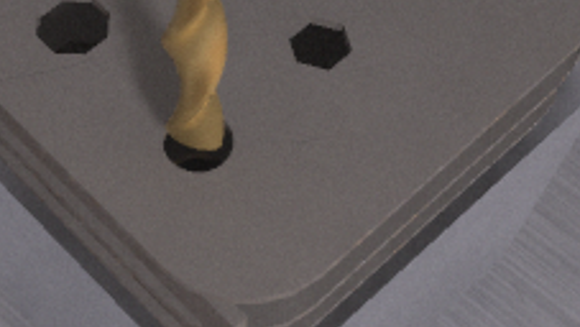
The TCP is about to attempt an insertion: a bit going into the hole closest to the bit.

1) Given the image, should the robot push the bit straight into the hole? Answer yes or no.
Yes. It's lined up and straight, so slide it straight in.
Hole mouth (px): (198, 141)
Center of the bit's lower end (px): (194, 136)
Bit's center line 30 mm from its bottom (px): (194, 36)
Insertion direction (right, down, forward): [0.00, 0.42, 0.91]
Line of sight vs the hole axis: 30°
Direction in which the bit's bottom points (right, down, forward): [0.00, 0.41, 0.91]
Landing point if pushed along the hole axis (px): (194, 142)
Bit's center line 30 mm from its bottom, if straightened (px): (194, 36)
